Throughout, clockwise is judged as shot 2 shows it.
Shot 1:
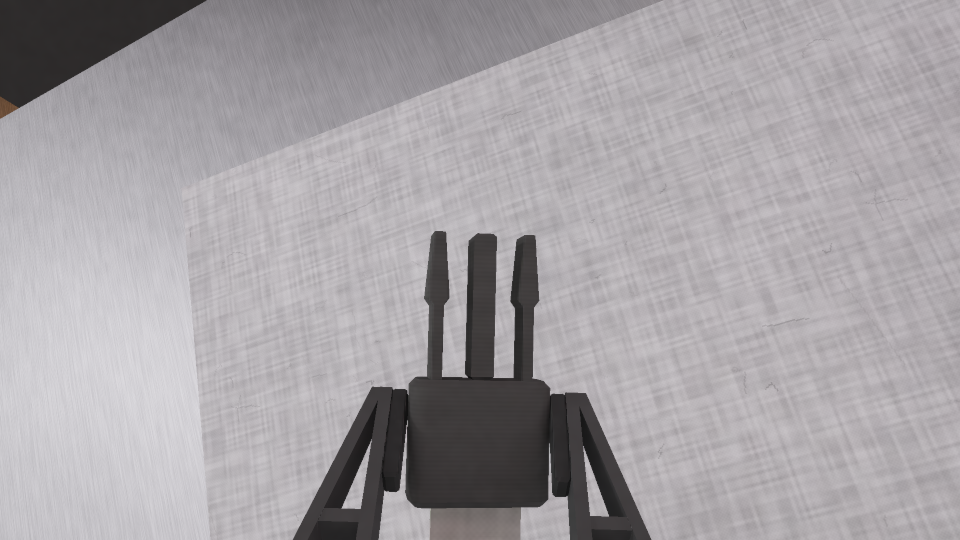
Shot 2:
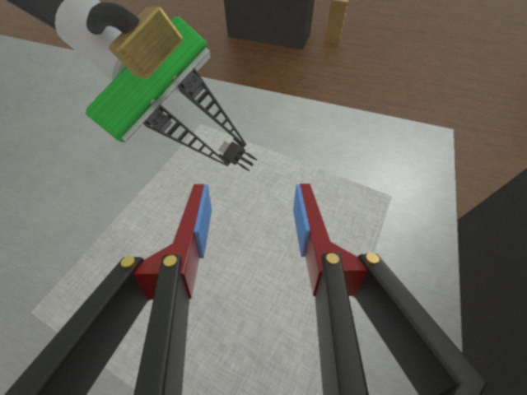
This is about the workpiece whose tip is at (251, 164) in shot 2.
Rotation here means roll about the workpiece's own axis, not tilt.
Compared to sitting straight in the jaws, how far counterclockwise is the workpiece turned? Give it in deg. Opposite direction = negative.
9
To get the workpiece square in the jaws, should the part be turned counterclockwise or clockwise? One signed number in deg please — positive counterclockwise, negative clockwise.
-9
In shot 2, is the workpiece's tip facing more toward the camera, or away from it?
Toward
